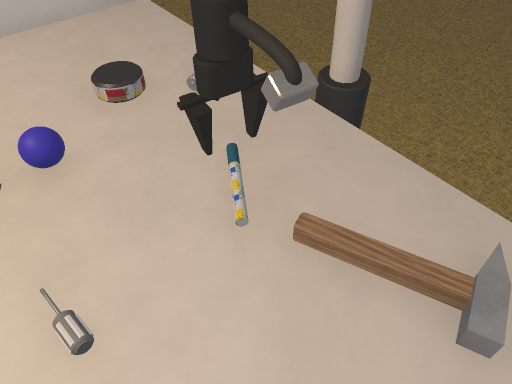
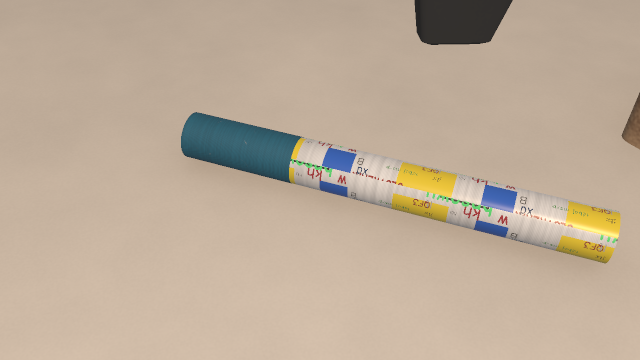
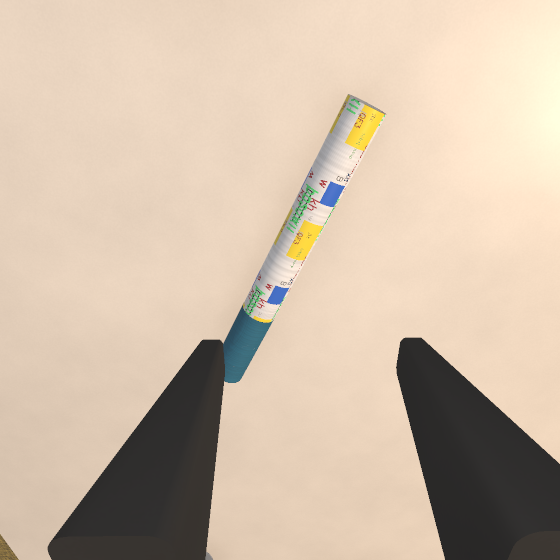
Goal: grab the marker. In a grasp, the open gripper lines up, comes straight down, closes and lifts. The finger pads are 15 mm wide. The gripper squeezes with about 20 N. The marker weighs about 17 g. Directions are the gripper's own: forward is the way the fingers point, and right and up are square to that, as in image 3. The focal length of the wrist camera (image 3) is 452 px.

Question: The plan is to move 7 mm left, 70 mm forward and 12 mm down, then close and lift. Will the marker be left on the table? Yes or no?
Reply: No

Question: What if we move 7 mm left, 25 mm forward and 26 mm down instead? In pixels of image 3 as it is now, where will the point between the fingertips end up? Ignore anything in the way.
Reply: (287, 368)

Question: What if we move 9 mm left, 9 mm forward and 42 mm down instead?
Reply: (281, 429)

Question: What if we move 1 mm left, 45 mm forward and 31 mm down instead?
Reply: (299, 343)

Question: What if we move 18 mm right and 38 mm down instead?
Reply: (360, 440)
